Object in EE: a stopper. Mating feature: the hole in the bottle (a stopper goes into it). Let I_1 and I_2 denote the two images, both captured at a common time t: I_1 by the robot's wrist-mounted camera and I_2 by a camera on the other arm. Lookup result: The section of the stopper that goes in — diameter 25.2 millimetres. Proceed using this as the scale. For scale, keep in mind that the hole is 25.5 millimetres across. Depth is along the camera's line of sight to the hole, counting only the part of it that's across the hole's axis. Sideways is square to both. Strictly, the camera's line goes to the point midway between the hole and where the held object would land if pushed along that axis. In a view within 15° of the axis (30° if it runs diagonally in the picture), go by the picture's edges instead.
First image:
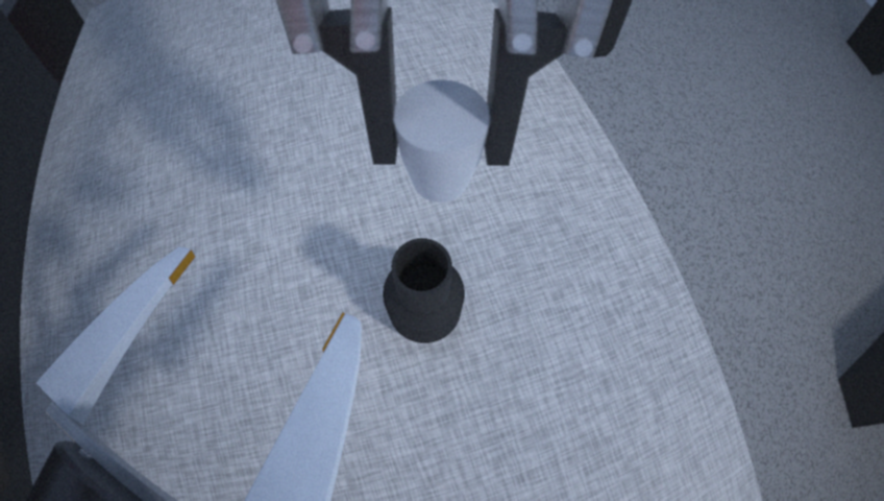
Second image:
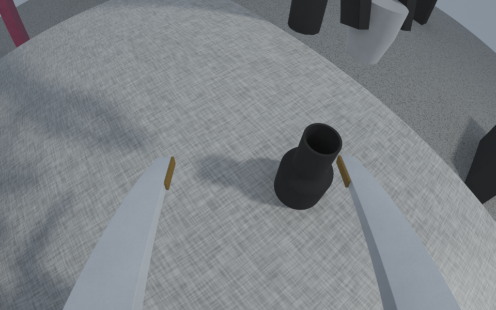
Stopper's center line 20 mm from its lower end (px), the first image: [441, 142]
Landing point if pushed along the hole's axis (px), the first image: [438, 253]
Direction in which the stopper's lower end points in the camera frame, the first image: [0.00, 0.40, 0.92]
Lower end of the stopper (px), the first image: [440, 177]
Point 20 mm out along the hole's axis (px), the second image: [331, 120]
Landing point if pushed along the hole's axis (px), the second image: [327, 129]
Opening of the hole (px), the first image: [421, 265]
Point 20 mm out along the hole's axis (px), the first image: [420, 249]
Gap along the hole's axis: 67.8 mm
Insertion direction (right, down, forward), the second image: [-0.06, 0.54, 0.84]
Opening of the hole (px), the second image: [323, 139]
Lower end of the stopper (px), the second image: [362, 53]
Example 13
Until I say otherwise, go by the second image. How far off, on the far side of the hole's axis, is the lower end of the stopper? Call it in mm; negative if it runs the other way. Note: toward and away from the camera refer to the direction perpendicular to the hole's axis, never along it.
10.3
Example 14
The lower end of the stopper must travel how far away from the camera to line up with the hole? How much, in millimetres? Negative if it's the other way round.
-10.3
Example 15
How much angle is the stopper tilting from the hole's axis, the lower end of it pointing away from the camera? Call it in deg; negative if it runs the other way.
0.0
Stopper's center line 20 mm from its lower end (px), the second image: [374, 22]
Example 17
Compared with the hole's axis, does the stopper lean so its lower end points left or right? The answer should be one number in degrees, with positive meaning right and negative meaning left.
0.0
